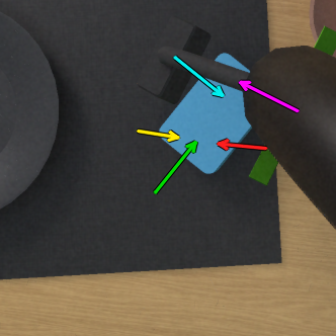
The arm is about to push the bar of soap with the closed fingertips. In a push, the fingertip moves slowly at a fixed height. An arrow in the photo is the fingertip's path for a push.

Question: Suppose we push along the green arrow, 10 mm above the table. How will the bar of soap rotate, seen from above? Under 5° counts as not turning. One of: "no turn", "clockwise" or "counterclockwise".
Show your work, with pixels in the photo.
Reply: The push goes from (155, 192) to (195, 142).
In the photo, it goes mostly up.
The center of mass is at (218, 113).
The push's line passes through the center of mass.
Pushing up, through the center of mass, slides it with almost no turn.
Answer: no turn
